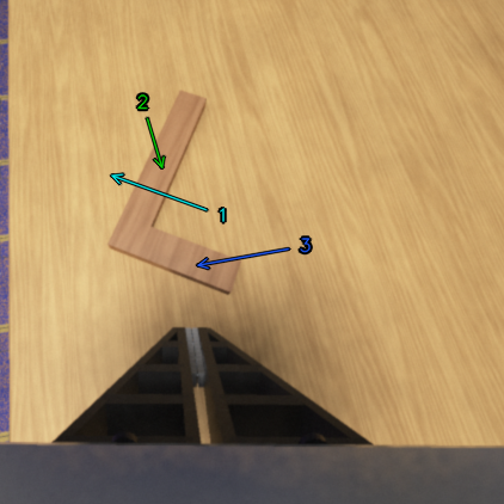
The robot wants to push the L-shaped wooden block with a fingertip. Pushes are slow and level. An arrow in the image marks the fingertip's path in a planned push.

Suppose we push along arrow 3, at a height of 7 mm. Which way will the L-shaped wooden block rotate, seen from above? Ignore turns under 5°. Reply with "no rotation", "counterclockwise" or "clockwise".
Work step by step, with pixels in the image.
The push goes from [288, 248] to [198, 265].
In the image, it goes mostly left.
The center of mass is at [169, 196].
The push's line passes below the center of mass.
Pushing left, below the center of mass, turns it clockwise.
Answer: clockwise
